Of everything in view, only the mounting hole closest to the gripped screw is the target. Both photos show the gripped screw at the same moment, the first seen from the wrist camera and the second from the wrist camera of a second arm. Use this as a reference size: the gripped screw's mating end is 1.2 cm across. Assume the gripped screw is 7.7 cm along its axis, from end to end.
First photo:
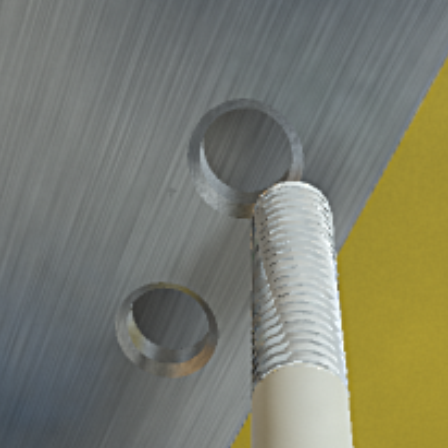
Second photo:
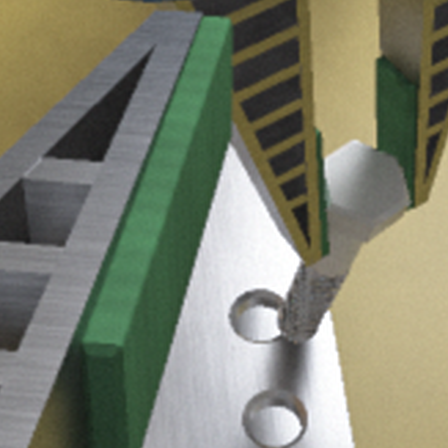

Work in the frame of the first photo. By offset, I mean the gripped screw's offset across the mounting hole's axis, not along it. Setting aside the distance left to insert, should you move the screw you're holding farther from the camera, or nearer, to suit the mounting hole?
Nearer
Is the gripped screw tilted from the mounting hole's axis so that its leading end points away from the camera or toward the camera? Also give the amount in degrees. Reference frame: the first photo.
Toward, 10°
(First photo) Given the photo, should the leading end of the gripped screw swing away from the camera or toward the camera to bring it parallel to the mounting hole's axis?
Away
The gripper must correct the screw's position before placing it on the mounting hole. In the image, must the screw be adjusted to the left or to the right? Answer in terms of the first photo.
To the left
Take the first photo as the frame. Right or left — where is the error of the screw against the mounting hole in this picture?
Right
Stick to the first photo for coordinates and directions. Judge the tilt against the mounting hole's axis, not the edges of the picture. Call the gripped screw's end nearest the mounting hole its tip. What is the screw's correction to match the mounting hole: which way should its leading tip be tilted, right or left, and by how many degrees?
Right, 5 degrees
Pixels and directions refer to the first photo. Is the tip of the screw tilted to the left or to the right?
The tip is tilted to the left.
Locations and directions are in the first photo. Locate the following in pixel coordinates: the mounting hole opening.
(245, 161)
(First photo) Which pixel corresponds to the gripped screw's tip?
(291, 217)
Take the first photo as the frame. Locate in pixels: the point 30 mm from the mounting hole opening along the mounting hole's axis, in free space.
(228, 243)
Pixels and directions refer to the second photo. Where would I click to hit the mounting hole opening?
(260, 315)
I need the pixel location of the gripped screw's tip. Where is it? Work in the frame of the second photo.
(297, 321)
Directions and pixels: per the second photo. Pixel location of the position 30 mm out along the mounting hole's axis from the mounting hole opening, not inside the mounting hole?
(262, 253)
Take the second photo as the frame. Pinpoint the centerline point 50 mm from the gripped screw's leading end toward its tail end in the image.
(337, 237)
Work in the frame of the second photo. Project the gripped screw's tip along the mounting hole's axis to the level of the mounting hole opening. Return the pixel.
(297, 324)
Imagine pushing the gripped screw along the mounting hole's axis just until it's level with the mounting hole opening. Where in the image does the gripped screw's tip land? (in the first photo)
(291, 214)
